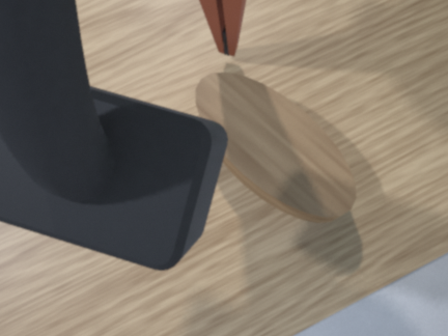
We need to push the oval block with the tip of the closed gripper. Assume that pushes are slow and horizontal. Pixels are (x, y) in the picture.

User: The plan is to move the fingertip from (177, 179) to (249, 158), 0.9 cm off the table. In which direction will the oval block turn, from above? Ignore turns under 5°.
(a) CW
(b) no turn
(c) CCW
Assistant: b
